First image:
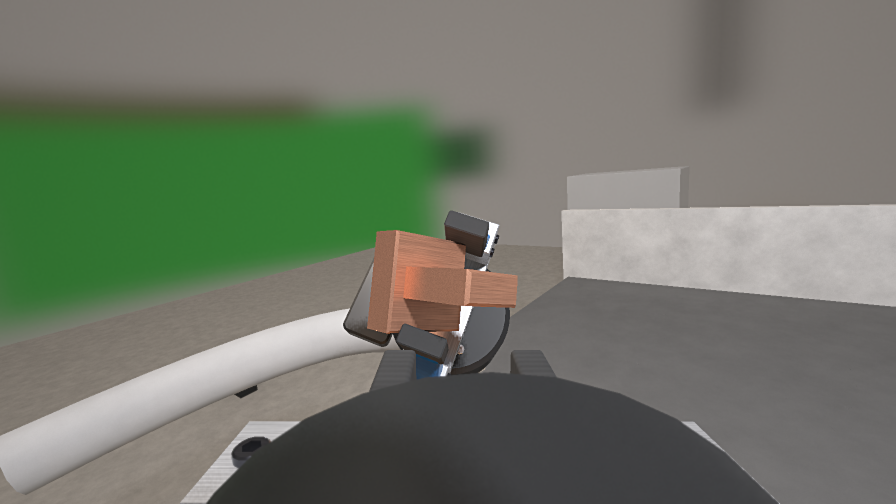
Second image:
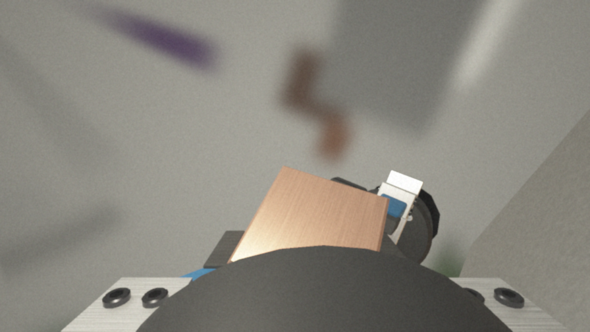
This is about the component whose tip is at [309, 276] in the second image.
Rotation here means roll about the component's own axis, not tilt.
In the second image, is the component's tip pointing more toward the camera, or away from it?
Away
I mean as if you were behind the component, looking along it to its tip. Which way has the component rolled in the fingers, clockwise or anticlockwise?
Clockwise
